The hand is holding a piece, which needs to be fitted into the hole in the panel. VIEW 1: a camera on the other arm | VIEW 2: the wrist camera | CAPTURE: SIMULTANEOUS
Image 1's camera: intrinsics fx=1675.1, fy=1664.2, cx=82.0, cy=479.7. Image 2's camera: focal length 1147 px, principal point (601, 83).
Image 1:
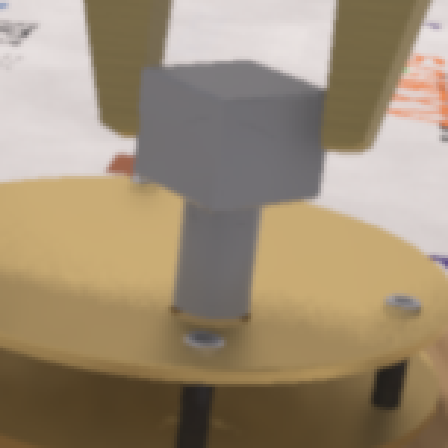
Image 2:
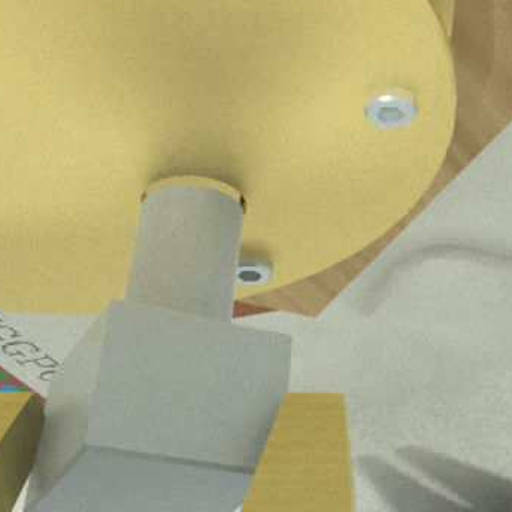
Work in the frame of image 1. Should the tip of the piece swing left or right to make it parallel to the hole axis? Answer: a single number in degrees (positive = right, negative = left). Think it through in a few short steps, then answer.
Tip at (210, 305)
30 mm back along its center line: (233, 116)
If it were straight, that would be at (233, 116)
The difference has a component of 0.5 px right
At about 6.76 px/mm, that's 0.5 / 6.76 = 0.1 mm
Its rear end leans asin(0.1 / 30) = 0° that way
Final answer: 0
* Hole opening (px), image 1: (210, 312)
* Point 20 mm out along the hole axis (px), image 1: (224, 189)
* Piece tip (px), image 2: (192, 212)
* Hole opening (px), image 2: (194, 204)
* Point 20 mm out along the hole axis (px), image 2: (171, 350)
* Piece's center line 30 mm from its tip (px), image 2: (158, 445)
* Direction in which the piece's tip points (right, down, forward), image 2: [-0.10, -0.78, 0.62]
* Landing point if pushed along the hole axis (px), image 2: (193, 204)
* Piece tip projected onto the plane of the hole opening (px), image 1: (209, 312)
